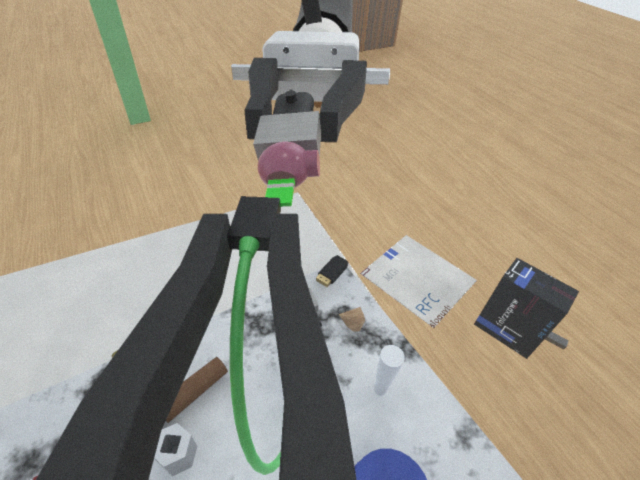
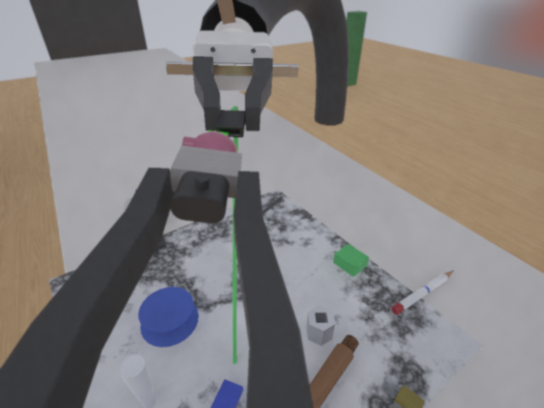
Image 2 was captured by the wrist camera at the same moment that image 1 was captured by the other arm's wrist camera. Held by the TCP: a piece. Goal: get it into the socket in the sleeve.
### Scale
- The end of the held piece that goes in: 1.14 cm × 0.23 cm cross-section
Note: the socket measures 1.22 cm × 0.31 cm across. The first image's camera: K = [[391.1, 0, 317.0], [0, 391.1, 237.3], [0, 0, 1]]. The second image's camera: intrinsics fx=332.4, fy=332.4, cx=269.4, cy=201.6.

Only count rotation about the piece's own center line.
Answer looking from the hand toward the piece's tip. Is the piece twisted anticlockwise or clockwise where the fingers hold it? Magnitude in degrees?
7 deg clockwise
